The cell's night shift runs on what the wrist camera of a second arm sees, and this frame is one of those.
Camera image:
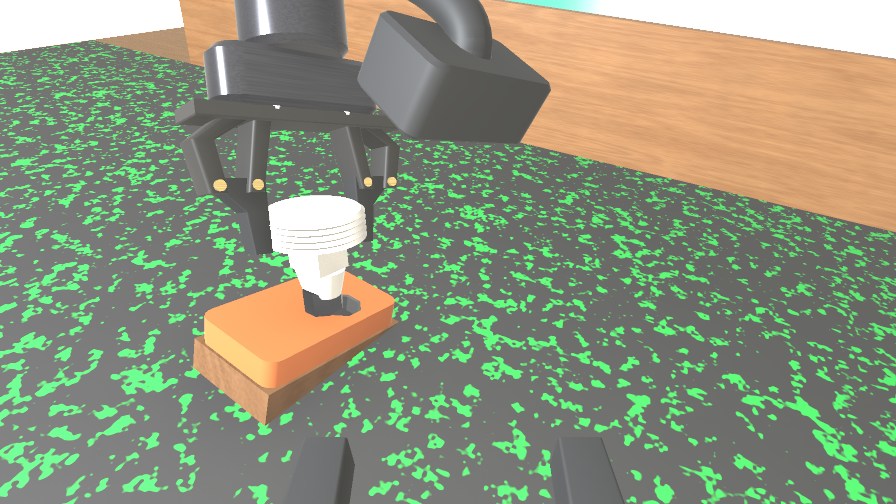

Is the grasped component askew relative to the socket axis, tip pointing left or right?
right
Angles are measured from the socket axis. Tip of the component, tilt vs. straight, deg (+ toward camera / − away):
3°
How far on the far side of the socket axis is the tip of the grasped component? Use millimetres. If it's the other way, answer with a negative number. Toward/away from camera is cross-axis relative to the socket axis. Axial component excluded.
-8.9
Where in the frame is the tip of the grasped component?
[324, 307]
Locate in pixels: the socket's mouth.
[340, 304]
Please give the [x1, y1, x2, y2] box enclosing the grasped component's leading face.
[306, 299, 342, 316]
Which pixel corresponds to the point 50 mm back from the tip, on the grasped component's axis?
[312, 211]
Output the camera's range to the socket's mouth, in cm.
26.6 cm
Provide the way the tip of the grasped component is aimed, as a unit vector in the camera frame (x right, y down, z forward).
[0.01, 0.92, 0.39]
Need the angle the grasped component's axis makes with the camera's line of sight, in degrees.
62°
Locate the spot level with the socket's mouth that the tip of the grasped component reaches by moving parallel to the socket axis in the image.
[324, 312]
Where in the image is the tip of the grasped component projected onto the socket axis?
[340, 299]
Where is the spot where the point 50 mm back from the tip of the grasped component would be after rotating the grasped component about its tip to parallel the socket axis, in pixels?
[334, 214]
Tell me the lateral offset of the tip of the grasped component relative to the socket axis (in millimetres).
11.6 mm
